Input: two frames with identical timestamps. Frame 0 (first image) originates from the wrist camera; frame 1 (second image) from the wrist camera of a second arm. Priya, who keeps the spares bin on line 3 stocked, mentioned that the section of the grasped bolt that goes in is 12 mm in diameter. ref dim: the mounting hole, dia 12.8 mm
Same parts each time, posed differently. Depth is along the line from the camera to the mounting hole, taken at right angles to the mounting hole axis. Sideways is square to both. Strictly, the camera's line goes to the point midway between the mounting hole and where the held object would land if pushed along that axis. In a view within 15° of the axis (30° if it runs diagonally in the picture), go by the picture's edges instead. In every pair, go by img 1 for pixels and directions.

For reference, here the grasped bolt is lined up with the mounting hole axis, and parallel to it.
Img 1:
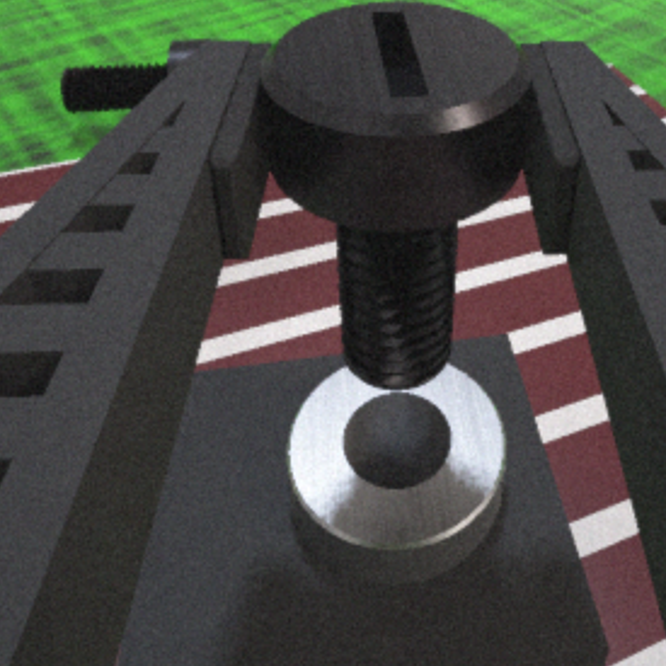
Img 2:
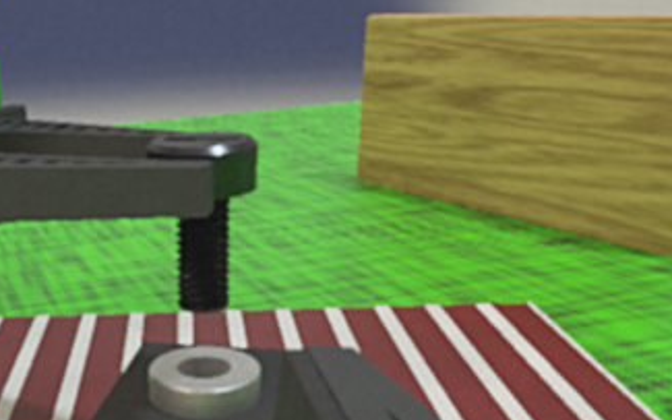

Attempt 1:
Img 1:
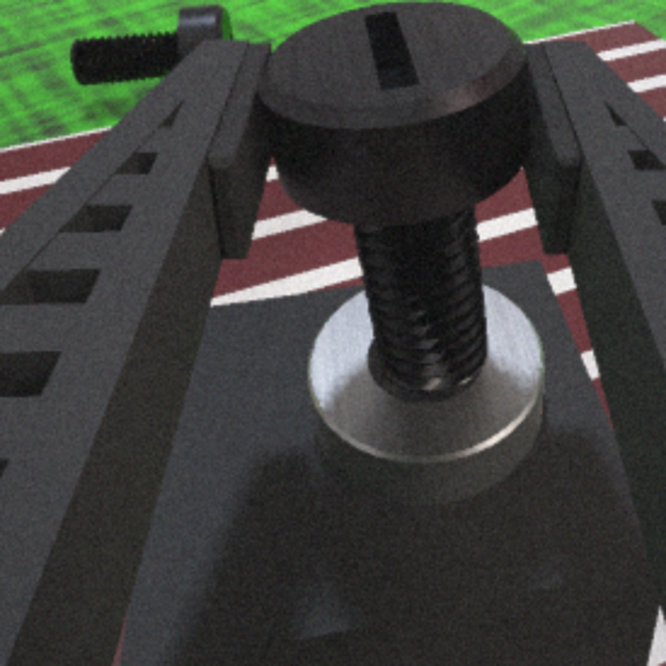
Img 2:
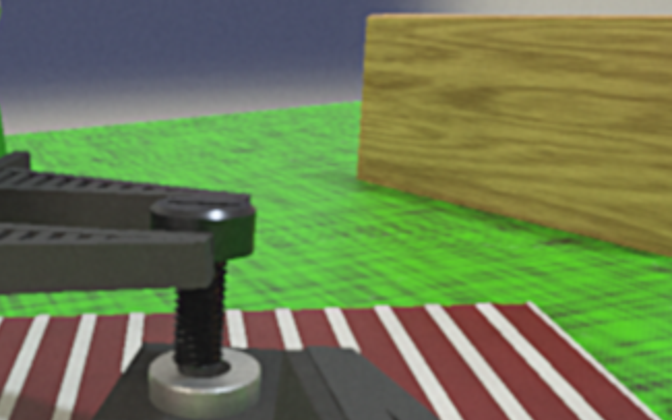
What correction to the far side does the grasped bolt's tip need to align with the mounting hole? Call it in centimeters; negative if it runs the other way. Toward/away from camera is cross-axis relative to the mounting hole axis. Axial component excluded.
0.1

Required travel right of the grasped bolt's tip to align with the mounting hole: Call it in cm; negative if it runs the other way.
-0.1

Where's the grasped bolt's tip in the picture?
(434, 352)

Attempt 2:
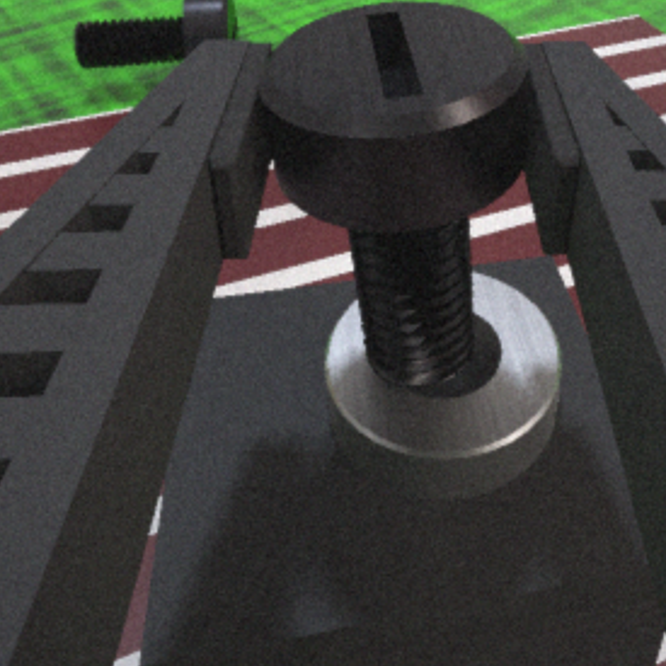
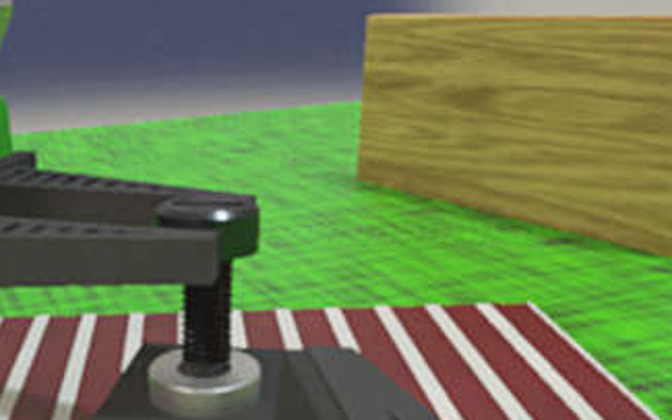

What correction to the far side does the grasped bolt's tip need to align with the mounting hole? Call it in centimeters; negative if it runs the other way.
0.0

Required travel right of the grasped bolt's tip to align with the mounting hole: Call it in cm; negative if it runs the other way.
0.2

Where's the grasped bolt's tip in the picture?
(420, 346)

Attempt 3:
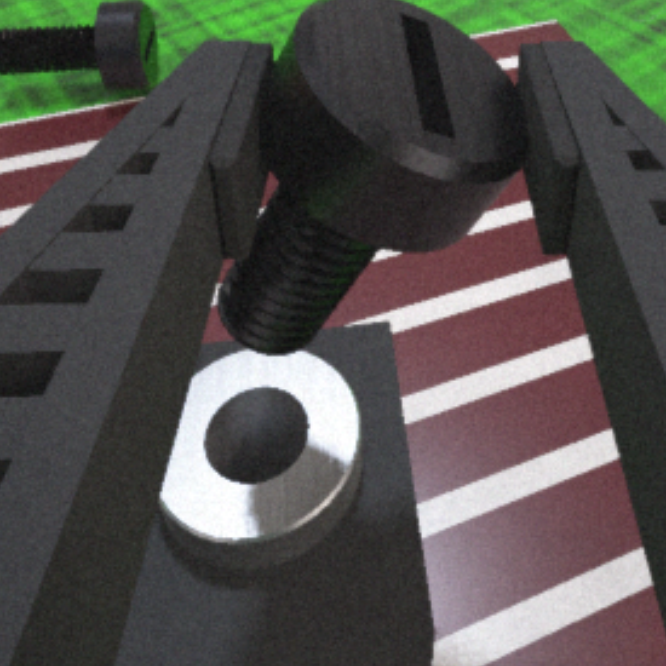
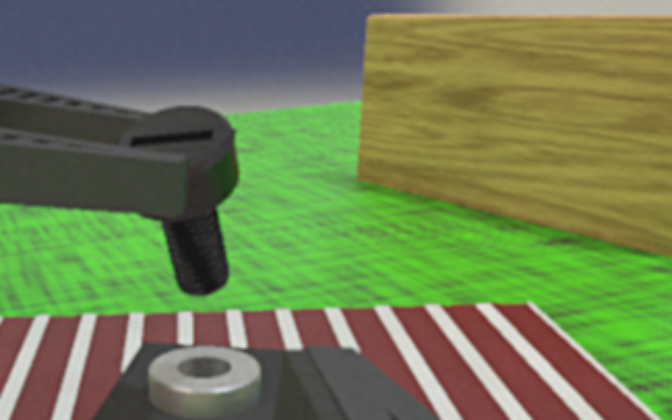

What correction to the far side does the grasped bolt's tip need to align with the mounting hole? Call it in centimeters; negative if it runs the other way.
0.0

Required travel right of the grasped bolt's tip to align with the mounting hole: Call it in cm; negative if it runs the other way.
-0.4

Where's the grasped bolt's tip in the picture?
(268, 309)

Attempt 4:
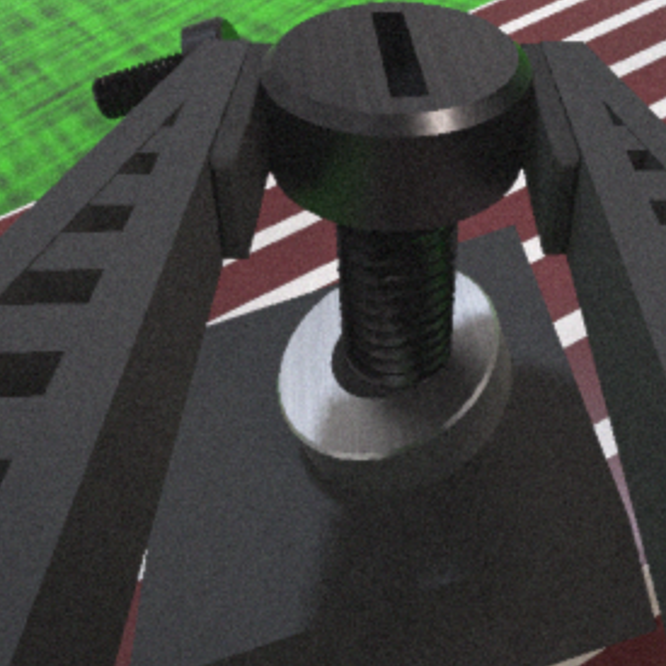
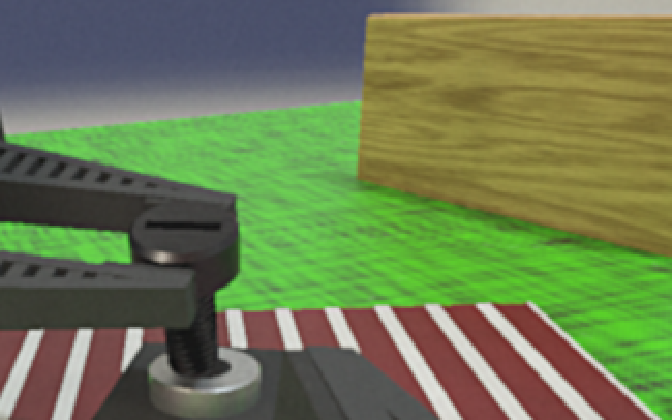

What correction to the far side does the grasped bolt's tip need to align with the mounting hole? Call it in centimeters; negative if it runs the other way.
0.2

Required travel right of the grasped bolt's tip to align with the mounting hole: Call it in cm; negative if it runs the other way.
-0.1

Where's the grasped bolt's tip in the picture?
(397, 348)

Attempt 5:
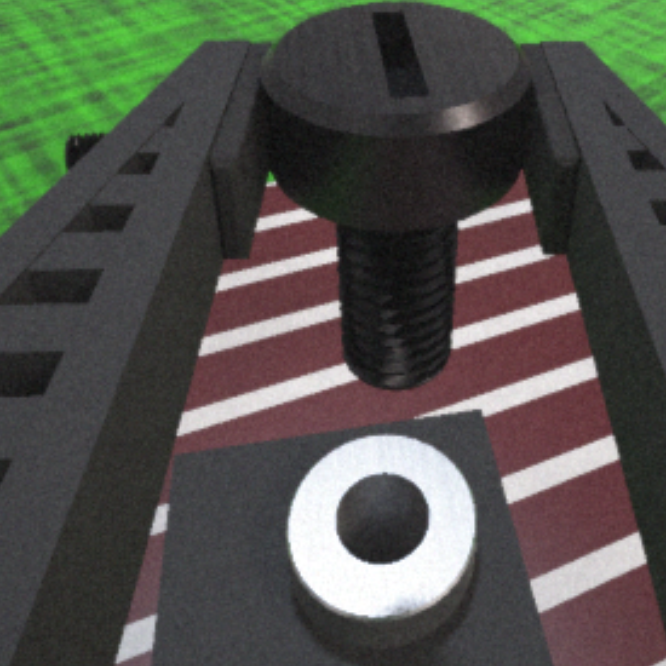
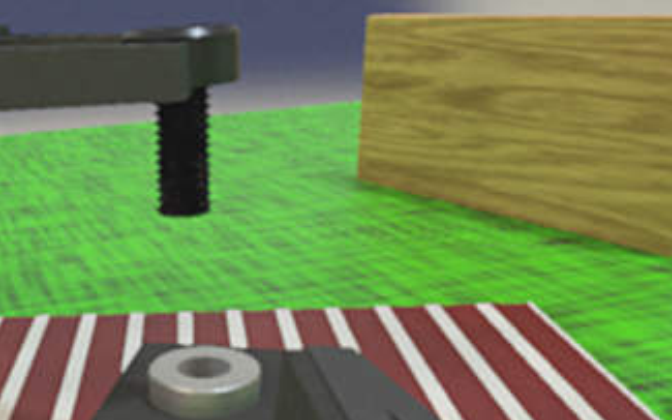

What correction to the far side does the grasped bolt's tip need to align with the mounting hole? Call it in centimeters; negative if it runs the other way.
0.4

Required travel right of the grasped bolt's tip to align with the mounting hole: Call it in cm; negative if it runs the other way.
-0.2

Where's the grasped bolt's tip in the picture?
(397, 348)
